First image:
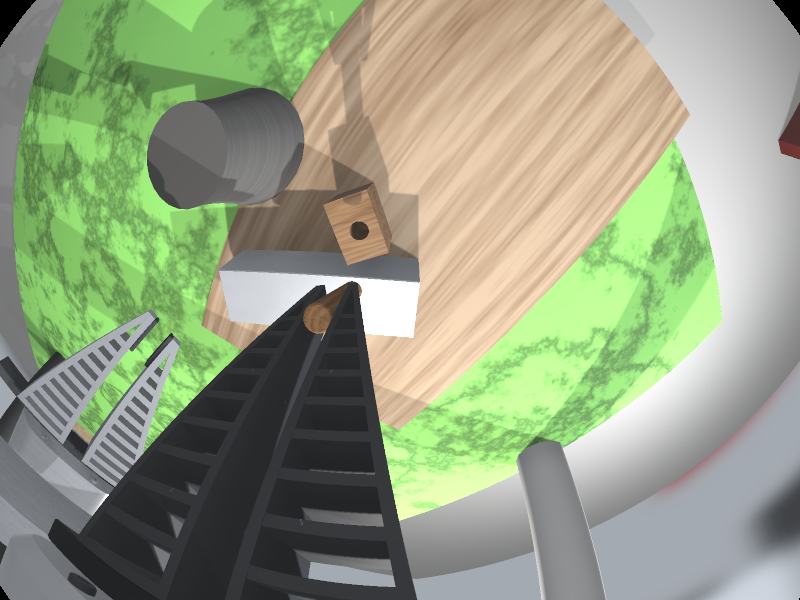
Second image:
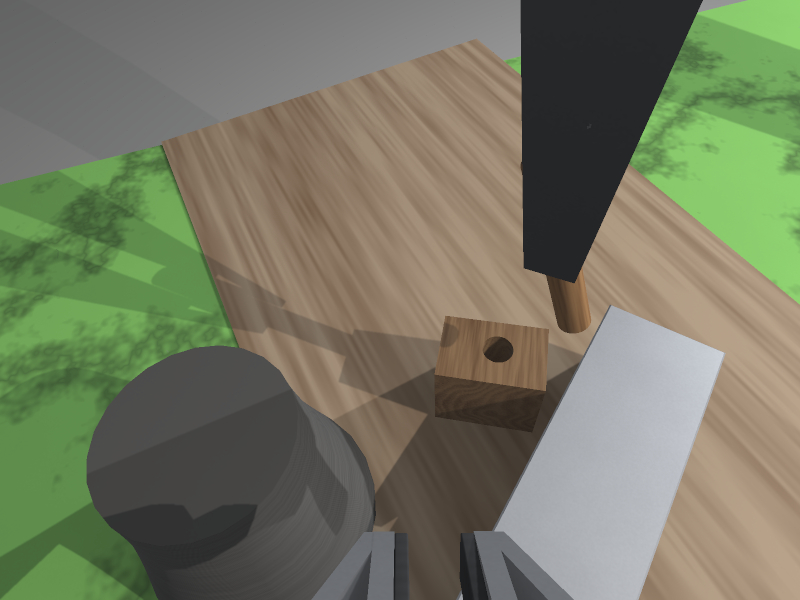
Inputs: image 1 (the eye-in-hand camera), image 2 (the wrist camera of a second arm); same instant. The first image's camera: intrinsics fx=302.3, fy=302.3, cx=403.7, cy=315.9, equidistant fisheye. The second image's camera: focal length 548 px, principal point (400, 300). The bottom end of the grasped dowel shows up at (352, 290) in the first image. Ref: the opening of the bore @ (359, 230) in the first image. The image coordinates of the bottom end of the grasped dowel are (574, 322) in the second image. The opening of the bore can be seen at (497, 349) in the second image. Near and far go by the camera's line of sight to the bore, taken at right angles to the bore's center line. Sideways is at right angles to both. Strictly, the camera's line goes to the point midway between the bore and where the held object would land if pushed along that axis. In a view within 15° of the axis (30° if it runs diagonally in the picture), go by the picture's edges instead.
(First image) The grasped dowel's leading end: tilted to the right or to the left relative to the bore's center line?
Right
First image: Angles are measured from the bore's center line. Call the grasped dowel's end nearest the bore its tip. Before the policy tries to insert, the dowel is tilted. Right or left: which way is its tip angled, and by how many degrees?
Right, 8 degrees
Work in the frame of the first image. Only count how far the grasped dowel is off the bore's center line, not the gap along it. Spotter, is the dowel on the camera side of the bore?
No
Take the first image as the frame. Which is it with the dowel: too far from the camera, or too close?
Too far from the camera, 19.4 mm.
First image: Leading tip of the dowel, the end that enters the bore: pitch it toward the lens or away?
Toward the lens
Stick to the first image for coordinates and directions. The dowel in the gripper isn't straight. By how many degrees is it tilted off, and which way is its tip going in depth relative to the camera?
17°, tip away from the camera
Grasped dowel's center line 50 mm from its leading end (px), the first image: (324, 313)
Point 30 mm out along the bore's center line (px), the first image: (349, 248)
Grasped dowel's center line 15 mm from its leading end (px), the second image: (567, 287)
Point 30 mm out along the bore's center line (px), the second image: (505, 299)
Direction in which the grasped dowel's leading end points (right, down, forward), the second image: [0.34, 0.68, 0.65]
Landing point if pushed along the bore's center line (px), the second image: (556, 372)
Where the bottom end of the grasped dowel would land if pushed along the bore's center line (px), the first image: (361, 266)
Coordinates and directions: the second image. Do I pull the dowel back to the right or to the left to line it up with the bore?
left
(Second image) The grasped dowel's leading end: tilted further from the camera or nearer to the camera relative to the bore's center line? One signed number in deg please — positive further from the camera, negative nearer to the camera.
-3
